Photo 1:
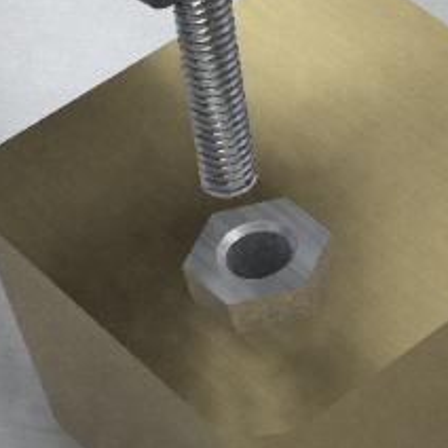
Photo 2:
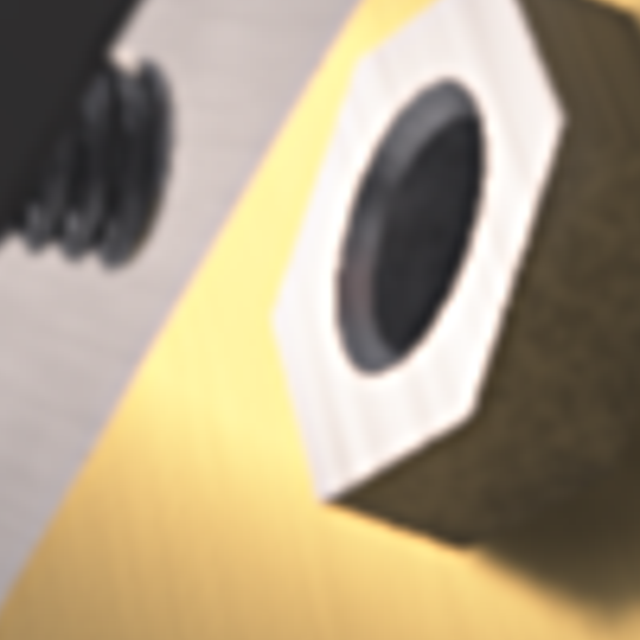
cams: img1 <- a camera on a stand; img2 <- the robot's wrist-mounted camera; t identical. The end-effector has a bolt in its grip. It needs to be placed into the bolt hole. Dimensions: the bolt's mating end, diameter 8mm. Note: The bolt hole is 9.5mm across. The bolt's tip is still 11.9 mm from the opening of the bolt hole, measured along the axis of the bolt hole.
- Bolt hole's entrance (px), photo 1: (257, 249)
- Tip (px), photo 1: (229, 182)
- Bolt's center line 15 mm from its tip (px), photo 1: (215, 94)
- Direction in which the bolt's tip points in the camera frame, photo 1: [0.00, 0.81, 0.59]
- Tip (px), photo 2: (138, 164)
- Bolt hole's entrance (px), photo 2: (408, 225)
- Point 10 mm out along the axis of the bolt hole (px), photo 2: (174, 137)
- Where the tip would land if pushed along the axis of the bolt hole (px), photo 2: (423, 271)
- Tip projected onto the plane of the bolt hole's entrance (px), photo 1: (245, 240)
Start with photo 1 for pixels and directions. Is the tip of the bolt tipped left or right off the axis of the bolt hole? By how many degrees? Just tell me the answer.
5° left
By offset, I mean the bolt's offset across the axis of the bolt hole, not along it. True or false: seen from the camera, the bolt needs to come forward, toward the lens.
True
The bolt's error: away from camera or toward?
Away from the camera.
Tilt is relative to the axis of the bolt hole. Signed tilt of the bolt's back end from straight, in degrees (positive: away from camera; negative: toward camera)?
+7°
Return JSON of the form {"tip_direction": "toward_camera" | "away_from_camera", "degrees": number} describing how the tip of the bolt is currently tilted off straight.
{"tip_direction": "toward_camera", "degrees": 7}
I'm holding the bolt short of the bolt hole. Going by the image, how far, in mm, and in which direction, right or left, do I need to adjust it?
1.3 mm, right
